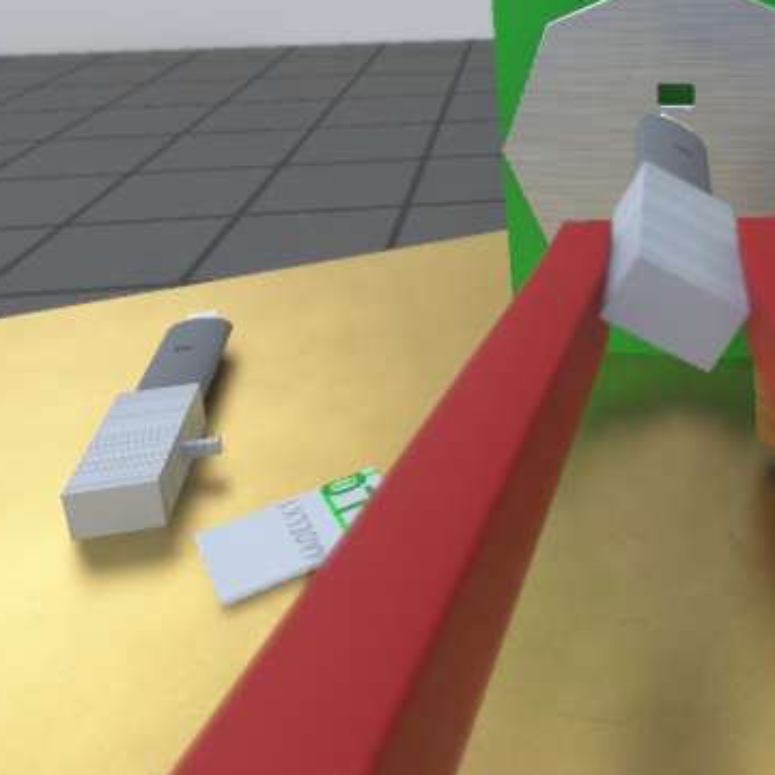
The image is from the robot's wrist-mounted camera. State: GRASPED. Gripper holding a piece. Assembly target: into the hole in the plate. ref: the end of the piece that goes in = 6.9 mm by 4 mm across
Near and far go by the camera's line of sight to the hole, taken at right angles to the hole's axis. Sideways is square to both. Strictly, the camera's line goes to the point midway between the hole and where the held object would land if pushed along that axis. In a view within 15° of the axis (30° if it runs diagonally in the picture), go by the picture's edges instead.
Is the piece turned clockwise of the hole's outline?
Yes.
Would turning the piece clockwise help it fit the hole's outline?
No.
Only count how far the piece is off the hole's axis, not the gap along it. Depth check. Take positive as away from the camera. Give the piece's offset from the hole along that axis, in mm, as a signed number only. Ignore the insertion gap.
+0.9
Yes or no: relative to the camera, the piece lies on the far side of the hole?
Yes
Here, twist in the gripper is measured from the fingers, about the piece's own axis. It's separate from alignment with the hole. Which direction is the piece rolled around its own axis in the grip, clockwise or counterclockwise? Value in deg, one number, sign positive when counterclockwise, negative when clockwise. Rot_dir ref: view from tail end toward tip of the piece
-31
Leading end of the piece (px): x=672, y=128
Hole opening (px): x=675, y=95
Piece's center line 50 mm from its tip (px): x=673, y=225
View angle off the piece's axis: 17°
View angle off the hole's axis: 15°
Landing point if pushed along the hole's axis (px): x=683, y=103
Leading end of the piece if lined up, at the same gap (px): x=663, y=120
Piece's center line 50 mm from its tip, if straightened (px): x=633, y=219
